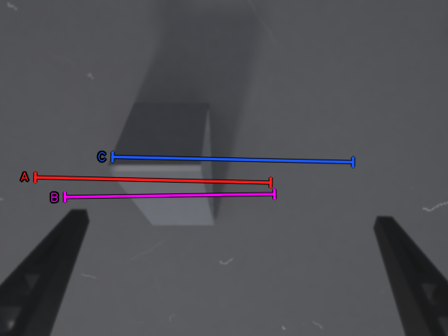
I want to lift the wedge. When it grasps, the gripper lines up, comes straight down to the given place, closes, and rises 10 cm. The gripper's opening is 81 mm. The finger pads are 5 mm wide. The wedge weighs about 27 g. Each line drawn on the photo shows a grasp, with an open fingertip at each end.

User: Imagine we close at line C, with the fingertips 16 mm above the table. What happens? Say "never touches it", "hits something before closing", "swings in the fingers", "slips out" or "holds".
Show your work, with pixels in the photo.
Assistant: Open fingertips: (112, 156) and (353, 162)
Way in: clear.
The fingers overlap it by 16 mm from their tips.
Width at the pads: 28 mm
Once gripped, the pads press on it about 10° from head-on.
Weight: about 27 g
Center of mass: (172, 170), 8 mm horizontally from the middle of where it's gripped
The pads can hold that.
Answer: holds
